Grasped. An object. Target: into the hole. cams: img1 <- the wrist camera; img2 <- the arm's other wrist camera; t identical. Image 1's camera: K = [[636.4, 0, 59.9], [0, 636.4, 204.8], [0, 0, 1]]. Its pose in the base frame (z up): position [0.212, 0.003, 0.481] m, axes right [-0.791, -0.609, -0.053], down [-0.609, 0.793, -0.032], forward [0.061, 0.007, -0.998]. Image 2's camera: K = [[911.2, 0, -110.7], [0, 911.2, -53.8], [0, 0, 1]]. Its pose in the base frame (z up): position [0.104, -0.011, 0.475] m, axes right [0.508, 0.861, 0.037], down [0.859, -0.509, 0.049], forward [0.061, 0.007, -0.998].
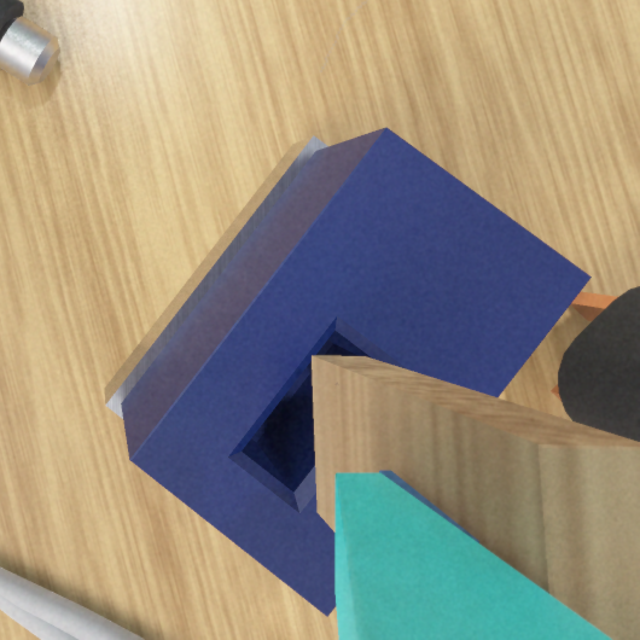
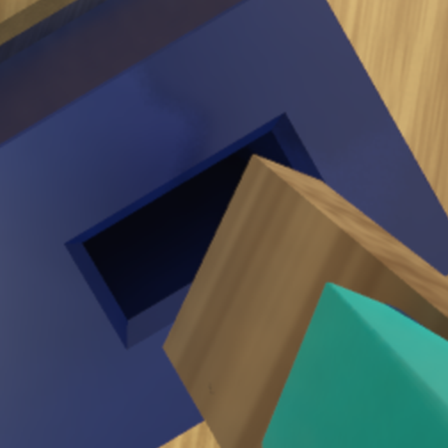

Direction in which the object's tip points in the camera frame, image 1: [0.08, 0.11, 0.99]

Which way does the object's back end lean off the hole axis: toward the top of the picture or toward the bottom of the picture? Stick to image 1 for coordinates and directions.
Up

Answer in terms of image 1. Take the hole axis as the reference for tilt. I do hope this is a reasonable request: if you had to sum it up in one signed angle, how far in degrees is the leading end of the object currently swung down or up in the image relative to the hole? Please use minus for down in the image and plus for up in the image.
-5°

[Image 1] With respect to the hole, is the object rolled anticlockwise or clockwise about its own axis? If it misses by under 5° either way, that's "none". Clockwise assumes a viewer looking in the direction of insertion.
Anticlockwise

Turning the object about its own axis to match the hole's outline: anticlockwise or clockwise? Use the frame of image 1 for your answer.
Clockwise
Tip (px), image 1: (340, 433)
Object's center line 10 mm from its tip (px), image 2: (281, 311)
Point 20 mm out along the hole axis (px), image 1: (367, 455)

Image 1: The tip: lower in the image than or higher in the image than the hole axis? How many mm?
0.0 mm
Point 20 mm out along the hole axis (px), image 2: (281, 303)
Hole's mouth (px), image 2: (205, 231)
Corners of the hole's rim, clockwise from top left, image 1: (339, 331), (393, 373), (297, 497), (243, 455)
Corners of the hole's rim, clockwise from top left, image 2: (85, 249), (278, 134), (324, 213), (132, 328)
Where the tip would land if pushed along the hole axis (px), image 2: (205, 231)
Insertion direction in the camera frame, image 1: [0.05, 0.03, 1.00]

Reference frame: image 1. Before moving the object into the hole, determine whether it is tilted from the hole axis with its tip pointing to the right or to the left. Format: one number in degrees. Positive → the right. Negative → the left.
1
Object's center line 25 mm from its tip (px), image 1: (415, 483)

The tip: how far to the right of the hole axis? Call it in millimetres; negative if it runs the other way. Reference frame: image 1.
0.0
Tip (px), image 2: (240, 264)
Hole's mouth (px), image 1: (318, 414)
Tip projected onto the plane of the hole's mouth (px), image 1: (318, 414)
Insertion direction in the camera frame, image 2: [-0.04, -0.05, 1.00]
